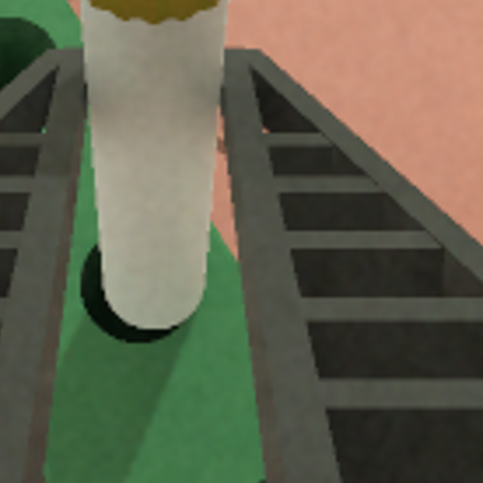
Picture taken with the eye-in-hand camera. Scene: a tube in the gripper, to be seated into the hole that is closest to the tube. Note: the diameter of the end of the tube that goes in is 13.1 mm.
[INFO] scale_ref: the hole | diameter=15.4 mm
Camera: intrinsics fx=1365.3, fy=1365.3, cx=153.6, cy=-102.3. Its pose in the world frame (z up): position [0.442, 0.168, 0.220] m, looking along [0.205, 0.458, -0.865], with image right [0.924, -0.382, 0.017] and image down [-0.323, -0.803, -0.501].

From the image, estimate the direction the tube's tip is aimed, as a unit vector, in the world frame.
[-0.02, -0.10, -0.99]
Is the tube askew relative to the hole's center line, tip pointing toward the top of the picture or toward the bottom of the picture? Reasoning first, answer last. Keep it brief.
Tip at [154, 282]
50 mm back along its center line: [154, 103]
If it were straight, that would be at [162, 150]
The difference has a component of 48.4 px toward the top of the picture
At about 9.56 px/mm, that's 48.4 / 9.56 = 5.1 mm
Its top leans asin(5.1 / 50) = 6° that way, so its tip points toward the bottom of the picture
So: Down
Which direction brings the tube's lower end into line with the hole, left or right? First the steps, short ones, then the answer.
Tip at [154, 282], hole at [138, 283]
Gap along the axis ≈ 0.8 mm
Pushed straight in, it lands at [153, 283]
Its miss has a component of 15.1 px right
Scale that way ≈ 7.66 px/mm
Offset = 15.1 / 7.66 = 2.0 mm
So: Left
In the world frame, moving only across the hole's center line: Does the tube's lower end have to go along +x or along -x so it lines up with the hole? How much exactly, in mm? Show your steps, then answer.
Move right ≈ -2.0 mm, along [0.92, -0.38, 0.00]
Move toward the bottom of the picture ≈ -0.1 mm, along [-0.38, -0.92, 0.00]
x: -2.0 × 0.92 + -0.1 × -0.38 = -1.8 mm
So: -x, 1.8 mm
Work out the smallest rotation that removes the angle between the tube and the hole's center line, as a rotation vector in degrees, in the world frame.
[6, -1, 0]
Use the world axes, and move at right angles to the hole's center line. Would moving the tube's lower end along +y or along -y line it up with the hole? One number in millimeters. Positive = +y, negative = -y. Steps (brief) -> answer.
Move right ≈ -2.0 mm, along [0.92, -0.38, 0.00]
Move toward the bottom of the picture ≈ -0.1 mm, along [-0.38, -0.92, 0.00]
y: -2.0 × -0.38 + -0.1 × -0.92 = 0.9 mm
So: 0.9
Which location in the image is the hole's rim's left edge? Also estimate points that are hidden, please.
[79, 282]
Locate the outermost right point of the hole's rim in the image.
[197, 283]
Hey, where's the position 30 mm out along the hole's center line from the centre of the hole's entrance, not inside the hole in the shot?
[140, 213]
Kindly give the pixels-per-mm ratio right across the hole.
7.7
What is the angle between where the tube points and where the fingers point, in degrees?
48°
